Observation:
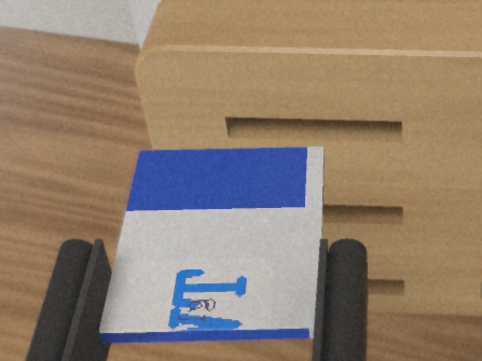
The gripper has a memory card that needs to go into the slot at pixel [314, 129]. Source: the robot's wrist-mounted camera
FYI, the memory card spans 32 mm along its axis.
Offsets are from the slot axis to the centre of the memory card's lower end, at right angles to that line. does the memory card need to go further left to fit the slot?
no
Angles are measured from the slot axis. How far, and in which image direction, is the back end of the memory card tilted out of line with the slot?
4° to the right
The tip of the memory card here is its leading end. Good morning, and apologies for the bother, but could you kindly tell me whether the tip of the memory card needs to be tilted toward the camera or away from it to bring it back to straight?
Toward
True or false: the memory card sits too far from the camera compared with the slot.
False
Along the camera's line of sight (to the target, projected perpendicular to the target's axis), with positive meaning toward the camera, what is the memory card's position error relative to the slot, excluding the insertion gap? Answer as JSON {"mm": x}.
{"mm": 6}
